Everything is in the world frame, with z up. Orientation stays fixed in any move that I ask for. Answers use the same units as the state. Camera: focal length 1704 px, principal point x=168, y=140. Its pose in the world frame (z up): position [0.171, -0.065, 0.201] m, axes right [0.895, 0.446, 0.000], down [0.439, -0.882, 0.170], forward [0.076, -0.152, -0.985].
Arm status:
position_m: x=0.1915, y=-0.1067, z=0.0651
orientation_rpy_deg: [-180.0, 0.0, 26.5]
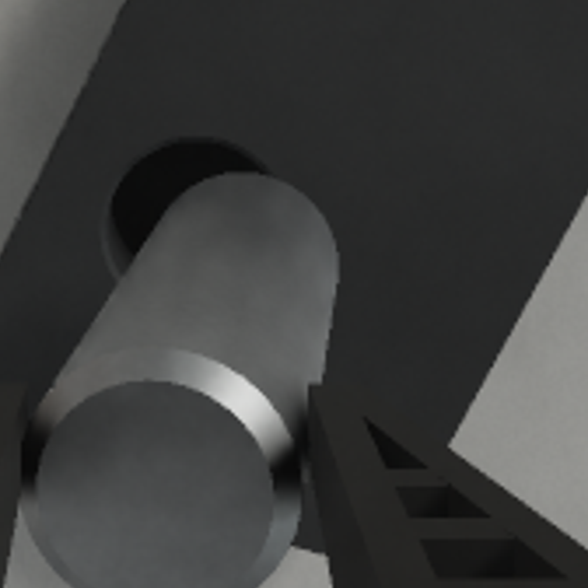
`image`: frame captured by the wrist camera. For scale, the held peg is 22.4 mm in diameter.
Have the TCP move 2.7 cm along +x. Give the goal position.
x=0.2185, y=-0.1067, z=0.0651

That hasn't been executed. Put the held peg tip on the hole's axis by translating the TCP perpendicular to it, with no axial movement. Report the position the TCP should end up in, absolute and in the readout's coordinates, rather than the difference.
x=0.1864, y=-0.1091, z=0.0651
